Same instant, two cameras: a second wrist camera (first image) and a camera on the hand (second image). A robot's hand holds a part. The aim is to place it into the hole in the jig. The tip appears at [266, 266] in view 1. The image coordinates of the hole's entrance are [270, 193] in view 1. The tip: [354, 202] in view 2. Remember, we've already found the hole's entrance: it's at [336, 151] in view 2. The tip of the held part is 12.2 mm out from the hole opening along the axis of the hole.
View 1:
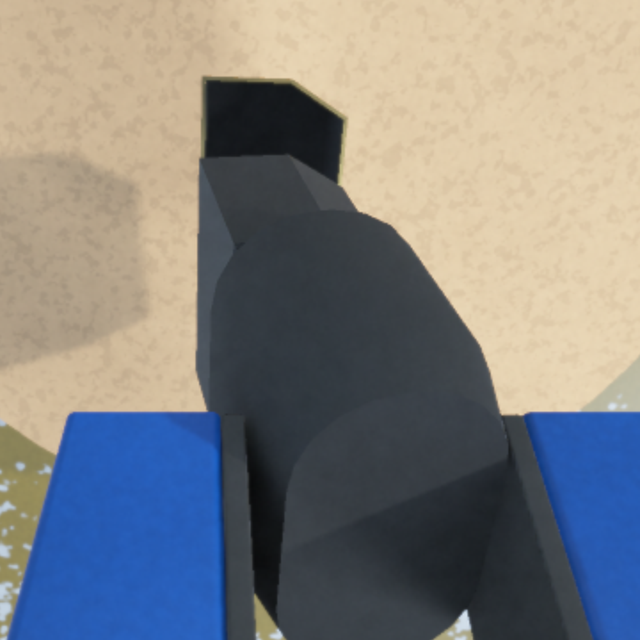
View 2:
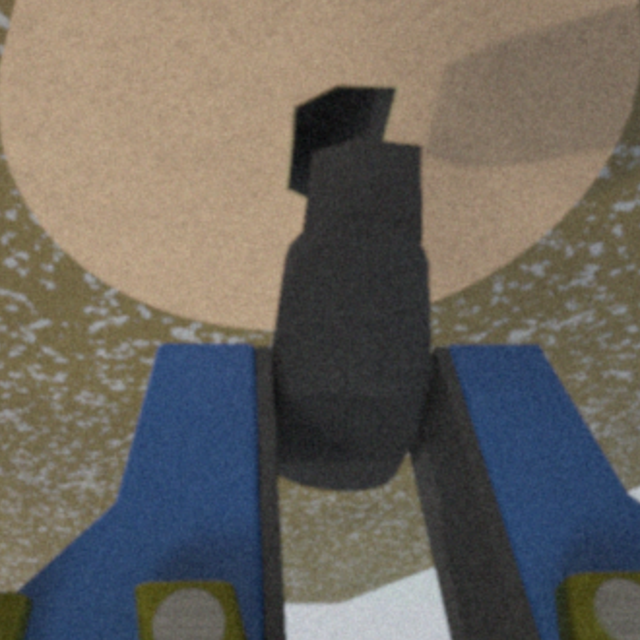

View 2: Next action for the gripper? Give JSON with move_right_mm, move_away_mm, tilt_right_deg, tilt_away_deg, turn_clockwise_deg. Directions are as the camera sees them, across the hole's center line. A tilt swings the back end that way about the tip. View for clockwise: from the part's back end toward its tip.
{"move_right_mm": -1.3, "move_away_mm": 1.8, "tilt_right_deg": 10, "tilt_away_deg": 5, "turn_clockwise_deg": 0}
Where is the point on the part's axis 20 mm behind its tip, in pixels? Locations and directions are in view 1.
[322, 392]
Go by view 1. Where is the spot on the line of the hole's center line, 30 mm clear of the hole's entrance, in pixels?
[285, 346]
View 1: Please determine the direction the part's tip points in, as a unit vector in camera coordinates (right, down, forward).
[-0.20, -0.58, 0.79]
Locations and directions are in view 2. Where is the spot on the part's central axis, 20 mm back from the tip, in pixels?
[346, 321]
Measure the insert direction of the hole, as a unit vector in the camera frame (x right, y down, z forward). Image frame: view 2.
[-0.06, -0.85, 0.53]
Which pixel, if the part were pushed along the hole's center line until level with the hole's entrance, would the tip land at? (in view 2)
[343, 139]
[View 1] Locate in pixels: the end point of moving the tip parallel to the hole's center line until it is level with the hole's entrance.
[262, 212]
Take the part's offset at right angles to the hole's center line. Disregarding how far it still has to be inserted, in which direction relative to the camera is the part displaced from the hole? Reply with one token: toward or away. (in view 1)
away
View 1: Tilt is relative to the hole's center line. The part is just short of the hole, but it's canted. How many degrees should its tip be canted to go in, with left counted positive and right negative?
-10°
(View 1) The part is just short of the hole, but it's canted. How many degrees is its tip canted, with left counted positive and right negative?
+10°
